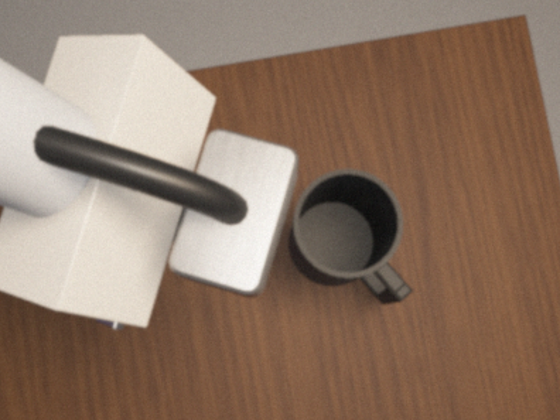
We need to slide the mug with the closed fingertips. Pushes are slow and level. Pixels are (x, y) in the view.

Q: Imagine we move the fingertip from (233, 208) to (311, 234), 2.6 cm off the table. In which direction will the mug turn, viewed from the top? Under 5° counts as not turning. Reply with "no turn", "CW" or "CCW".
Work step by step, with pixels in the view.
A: In the view, it goes mostly right.
The center of mass is at (343, 241). Projected to the push's height, it's at (340, 244).
The push's line passes through the center of mass.
Pushing right, through the center of mass, slides it with almost no turn.
Answer: no turn
